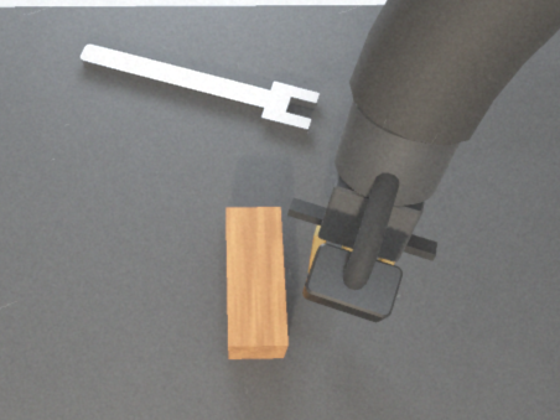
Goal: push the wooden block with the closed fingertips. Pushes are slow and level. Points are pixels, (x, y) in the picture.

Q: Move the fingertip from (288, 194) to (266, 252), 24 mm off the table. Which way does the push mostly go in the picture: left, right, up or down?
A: down

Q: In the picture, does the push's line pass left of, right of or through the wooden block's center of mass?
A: Through it

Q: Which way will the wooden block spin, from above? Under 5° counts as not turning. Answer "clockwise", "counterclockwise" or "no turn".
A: no turn
